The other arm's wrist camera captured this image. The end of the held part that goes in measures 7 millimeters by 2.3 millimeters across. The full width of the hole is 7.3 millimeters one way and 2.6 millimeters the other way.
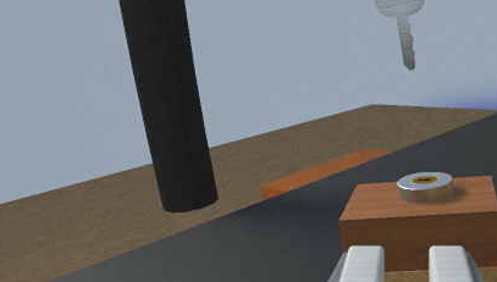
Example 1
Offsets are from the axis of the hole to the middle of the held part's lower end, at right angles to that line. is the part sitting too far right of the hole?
no
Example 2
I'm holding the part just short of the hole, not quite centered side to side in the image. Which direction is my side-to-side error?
Leftward.
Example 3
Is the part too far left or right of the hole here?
left
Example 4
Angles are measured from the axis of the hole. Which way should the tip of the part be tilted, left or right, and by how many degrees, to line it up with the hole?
Left, 5 degrees
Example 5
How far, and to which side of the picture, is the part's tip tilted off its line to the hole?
5° to the right
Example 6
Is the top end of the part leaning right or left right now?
Left
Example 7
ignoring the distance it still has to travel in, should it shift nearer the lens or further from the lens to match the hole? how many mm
nearer the lens, 4.5 mm
